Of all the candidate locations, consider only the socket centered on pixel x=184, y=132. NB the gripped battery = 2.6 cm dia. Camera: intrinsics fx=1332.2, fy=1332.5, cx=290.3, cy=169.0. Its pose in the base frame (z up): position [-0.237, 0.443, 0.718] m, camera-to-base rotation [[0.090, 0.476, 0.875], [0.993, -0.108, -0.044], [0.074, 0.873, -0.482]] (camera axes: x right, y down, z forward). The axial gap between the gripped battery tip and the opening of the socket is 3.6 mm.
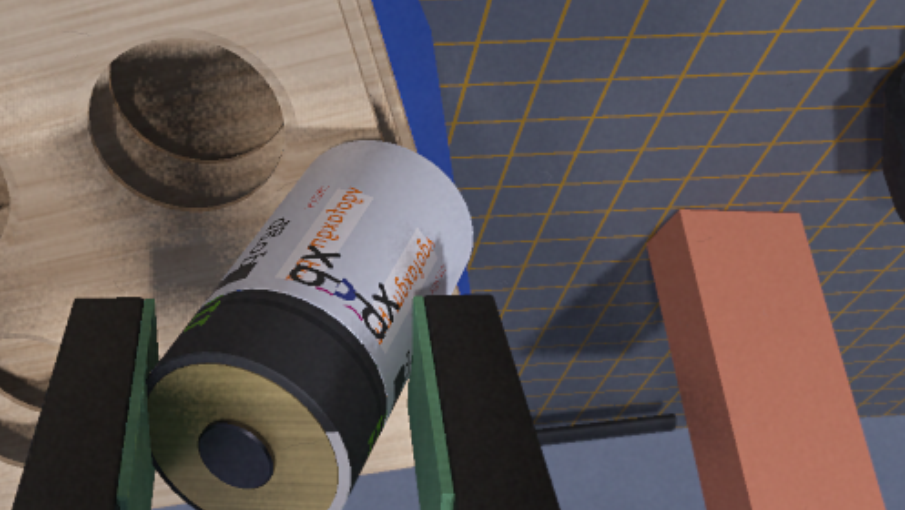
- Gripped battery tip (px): [383, 221]
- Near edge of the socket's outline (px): [197, 43]
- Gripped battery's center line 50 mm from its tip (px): [238, 450]
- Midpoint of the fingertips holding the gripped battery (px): [284, 352]
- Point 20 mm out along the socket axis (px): [158, 208]
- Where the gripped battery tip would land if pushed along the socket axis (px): [384, 207]
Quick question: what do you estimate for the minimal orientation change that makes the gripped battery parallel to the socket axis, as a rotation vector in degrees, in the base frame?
[-14, 2, -8]
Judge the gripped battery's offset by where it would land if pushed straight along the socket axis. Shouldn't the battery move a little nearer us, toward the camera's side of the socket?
Yes
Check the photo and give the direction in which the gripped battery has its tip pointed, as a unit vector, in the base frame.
[0.50, 0.39, -0.77]
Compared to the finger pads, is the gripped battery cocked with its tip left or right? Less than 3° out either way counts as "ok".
Right
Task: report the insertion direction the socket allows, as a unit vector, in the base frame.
[0.51, 0.11, -0.85]
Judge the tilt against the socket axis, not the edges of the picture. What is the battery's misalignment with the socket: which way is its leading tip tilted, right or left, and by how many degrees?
Right, 16 degrees
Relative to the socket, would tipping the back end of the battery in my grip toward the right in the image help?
Yes
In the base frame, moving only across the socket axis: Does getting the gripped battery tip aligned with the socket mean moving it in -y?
Yes
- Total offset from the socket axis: 30 mm
